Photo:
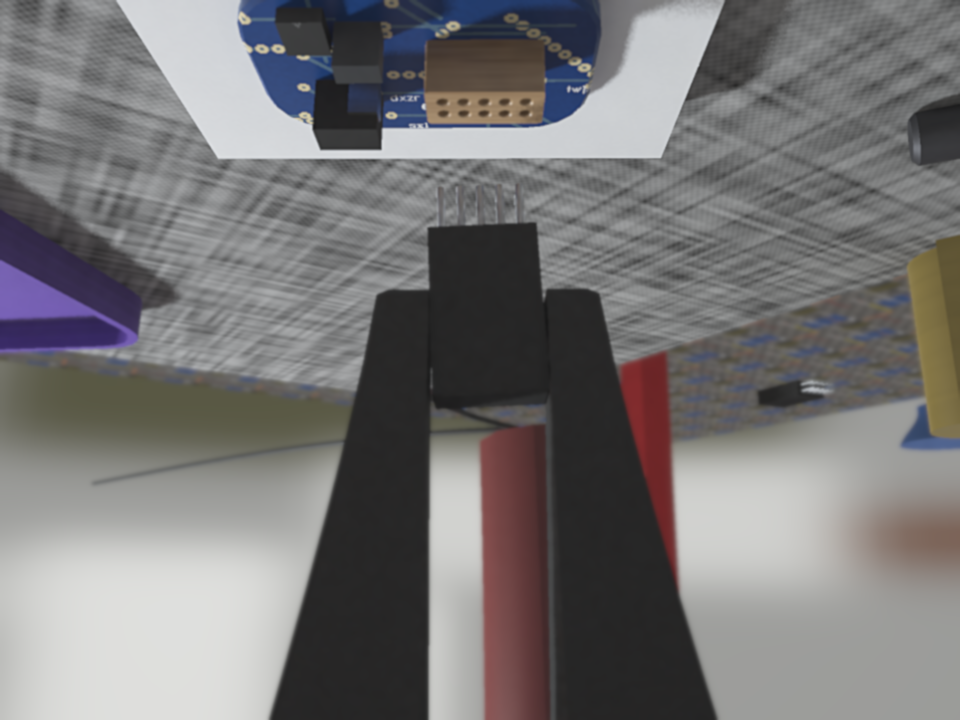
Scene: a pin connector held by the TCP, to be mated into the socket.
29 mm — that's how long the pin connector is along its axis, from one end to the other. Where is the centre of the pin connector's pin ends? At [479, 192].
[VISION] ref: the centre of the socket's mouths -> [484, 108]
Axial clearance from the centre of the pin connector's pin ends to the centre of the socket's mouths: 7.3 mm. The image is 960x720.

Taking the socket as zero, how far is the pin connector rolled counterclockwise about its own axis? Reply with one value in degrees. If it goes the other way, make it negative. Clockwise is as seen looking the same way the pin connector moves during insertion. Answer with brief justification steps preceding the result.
Across its leading end, its midline runs from [437, 193] to [521, 190]
Matched to the socket, that would run from [437, 194] to [521, 189]
So it's rolled about 1° clockwise
Answer: -1

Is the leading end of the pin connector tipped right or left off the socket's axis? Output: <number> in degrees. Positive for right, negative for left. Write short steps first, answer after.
Leading end at [479, 192]
20 mm back along its center line: [487, 334]
If it were straight, that would be at [478, 338]
The difference has a component of 9.1 px right
At about 8.1 px/mm, that's 9.1 / 8.1 = 1.1 mm
Its tail end leans asin(1.1 / 20) = 3° that way, so its leading end points left
Answer: -3

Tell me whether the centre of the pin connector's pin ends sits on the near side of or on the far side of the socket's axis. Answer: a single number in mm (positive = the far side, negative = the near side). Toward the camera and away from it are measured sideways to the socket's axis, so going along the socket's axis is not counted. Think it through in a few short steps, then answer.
Leading end at [479, 192], socket at [484, 108]
Gap along the axis ≈ 7.3 mm
Pushed straight in, it lands at [480, 142]
Its miss has a component of 34.1 px to the far side
Scale that way ≈ 4.19 px/mm
Offset = 34.1 / 4.19 = 8.1 mm
Answer: 8.1

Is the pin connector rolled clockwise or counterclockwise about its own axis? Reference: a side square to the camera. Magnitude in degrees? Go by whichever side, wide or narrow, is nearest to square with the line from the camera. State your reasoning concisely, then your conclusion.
Across its leading end, its midline runs from [437, 193] to [521, 190]
Square to the camera, that would run from [437, 194] to [521, 189]
So it's rolled about 2° clockwise
Answer: Clockwise, 2 degrees

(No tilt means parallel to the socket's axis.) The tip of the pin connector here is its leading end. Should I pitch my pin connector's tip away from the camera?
No.

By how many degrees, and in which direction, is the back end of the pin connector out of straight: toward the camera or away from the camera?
4°, toward the camera

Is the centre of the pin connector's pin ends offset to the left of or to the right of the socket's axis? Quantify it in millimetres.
Left, 0.6 mm
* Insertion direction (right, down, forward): [0.01, -0.96, 0.27]
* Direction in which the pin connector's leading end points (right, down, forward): [-0.04, -0.94, 0.34]
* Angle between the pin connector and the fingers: 3 degrees
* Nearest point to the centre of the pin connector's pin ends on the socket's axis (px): [484, 161]
